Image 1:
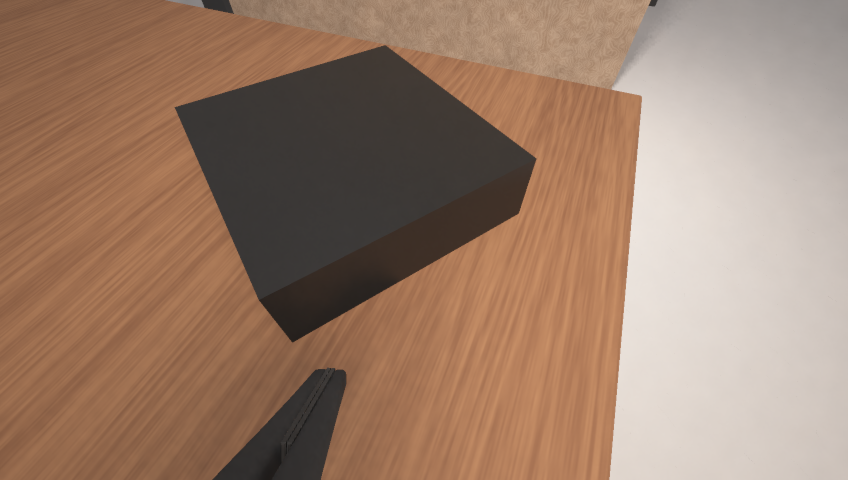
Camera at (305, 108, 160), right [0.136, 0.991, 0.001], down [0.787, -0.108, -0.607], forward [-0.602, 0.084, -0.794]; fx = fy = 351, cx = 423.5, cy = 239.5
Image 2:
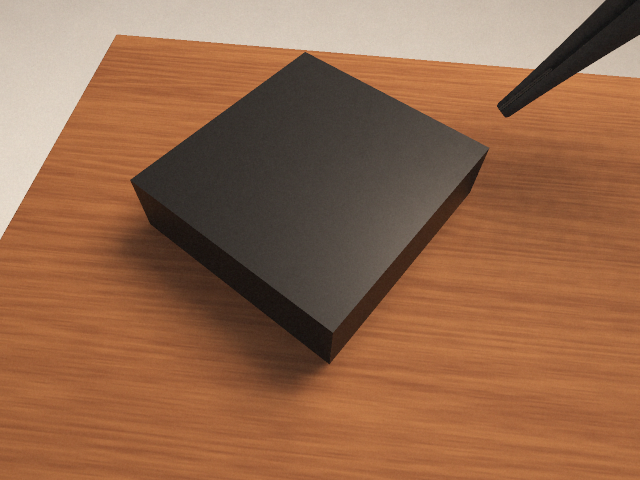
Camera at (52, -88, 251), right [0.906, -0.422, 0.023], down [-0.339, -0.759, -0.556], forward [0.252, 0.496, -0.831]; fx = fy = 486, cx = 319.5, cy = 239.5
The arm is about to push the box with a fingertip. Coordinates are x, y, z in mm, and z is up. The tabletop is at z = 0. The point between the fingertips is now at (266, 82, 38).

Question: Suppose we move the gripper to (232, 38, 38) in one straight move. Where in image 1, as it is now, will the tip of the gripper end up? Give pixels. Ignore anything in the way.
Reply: (218, 300)

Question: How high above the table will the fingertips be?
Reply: 38 mm

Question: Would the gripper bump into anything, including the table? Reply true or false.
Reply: false

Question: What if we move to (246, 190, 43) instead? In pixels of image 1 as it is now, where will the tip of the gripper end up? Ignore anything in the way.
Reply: (616, 280)

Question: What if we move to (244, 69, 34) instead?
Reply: (301, 325)
